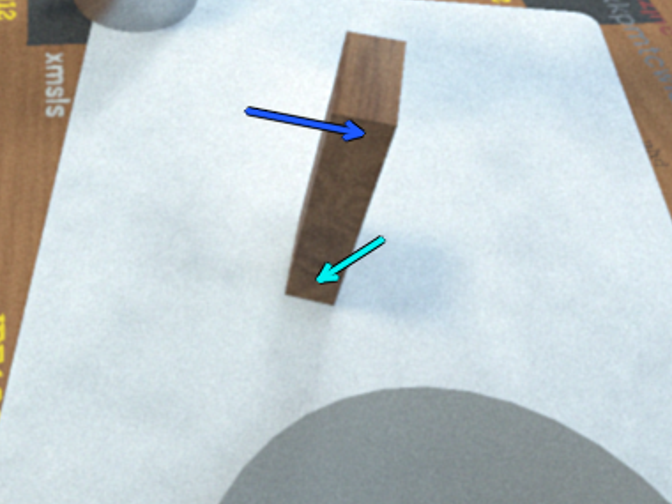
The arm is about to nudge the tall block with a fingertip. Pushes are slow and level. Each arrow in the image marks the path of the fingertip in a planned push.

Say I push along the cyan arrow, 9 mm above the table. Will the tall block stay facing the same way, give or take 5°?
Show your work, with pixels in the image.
The push goes from (381, 239) to (320, 279).
In the image, it goes mostly left.
The center of mass is at (339, 179). Projected to the push's height, it's at (319, 248).
The push's line passes below the center of mass.
Pushing left, below the center of mass, turns it clockwise.
Answer: No.
